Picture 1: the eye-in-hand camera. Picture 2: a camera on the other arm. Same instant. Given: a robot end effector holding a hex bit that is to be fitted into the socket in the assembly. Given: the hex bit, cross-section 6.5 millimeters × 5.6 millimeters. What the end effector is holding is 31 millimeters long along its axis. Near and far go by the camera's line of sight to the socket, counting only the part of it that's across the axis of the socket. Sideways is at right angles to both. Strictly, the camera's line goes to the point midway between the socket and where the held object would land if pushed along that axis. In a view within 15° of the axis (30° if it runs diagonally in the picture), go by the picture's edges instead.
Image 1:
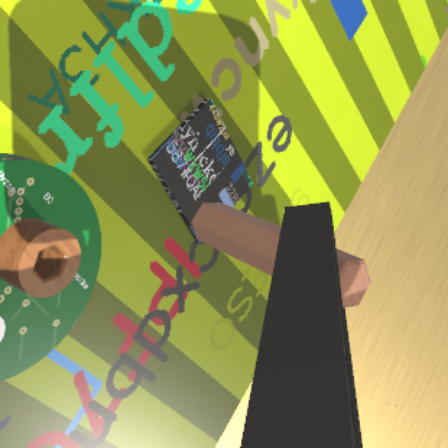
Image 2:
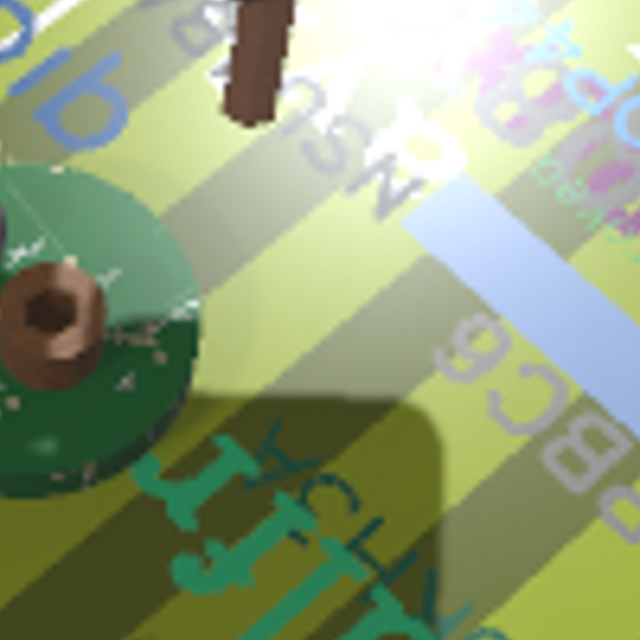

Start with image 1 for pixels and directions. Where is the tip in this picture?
(207, 220)
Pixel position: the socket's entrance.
(50, 263)
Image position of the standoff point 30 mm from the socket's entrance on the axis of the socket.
(153, 311)
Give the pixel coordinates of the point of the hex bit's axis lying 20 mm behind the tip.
(293, 258)
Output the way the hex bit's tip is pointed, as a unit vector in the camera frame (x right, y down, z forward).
[-0.64, -0.14, 0.75]
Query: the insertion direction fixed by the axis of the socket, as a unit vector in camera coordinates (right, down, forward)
[-0.78, -0.15, 0.61]
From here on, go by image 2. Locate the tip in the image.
(248, 109)
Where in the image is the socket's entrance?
(52, 310)
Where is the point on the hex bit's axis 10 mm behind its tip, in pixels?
(261, 39)
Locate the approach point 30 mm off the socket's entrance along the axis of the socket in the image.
(58, 182)
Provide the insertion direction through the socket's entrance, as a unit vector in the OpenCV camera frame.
[0.00, 0.42, 0.91]
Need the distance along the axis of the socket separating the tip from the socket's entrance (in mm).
44
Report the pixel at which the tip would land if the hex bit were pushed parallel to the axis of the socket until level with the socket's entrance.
(210, 305)
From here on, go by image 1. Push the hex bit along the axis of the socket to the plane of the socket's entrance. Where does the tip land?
(43, 165)
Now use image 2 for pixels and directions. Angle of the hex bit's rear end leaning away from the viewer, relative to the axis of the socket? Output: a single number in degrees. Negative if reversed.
+11
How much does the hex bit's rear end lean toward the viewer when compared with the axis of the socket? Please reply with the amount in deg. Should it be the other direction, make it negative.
-11
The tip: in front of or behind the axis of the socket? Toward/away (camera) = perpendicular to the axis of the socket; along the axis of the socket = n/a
behind
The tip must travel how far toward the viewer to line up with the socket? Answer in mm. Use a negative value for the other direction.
+3
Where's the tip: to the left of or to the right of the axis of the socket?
right
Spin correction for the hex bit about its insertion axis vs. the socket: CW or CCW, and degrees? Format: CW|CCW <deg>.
CCW 15
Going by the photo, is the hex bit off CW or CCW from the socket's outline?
It's off 15° CW.
